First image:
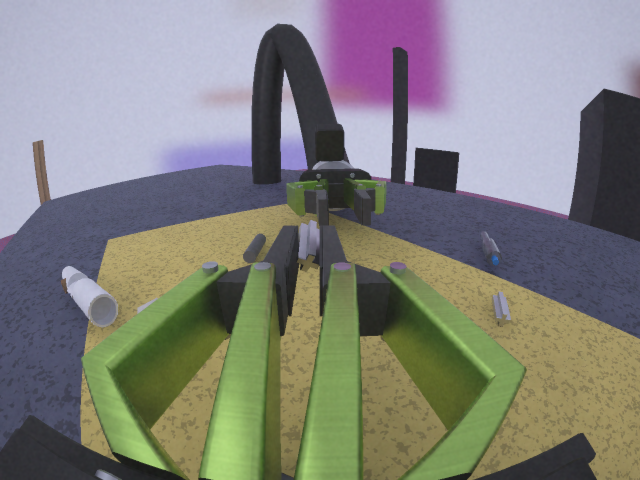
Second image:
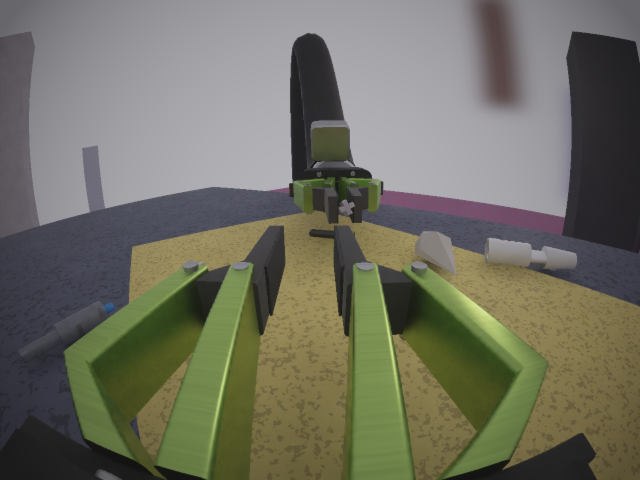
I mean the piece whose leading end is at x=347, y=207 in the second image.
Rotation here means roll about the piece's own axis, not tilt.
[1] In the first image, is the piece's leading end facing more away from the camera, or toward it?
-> Away
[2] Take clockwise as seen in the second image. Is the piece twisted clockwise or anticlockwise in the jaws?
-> Anticlockwise
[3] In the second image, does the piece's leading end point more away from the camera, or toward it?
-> Toward
